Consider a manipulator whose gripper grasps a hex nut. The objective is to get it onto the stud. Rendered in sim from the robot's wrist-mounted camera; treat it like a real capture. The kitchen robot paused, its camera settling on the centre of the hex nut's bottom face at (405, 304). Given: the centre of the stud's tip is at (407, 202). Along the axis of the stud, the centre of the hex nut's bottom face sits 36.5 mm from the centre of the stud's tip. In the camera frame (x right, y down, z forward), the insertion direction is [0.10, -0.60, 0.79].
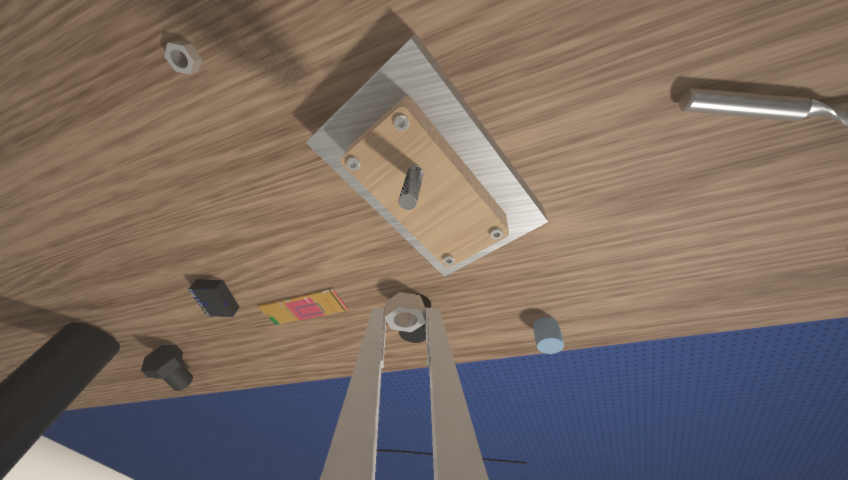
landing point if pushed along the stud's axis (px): (417, 242)
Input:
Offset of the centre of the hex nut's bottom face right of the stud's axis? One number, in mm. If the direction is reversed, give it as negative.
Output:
8.0
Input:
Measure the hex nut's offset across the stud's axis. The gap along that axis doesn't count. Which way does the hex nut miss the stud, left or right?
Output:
right
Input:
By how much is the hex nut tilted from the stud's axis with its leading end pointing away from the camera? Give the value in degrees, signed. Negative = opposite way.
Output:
-1
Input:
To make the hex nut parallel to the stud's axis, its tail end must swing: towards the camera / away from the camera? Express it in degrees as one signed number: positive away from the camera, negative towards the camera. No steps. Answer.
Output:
-1
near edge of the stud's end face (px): (409, 194)
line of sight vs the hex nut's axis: 51°
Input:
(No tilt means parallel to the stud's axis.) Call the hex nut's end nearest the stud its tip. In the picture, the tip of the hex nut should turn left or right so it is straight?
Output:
right
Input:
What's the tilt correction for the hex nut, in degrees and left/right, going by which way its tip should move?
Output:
8° right
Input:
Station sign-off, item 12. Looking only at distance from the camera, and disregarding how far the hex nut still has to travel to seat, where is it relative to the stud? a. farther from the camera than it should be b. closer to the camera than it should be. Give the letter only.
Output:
a
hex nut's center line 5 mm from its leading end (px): (405, 315)
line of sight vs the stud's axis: 33°
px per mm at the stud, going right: 2.4
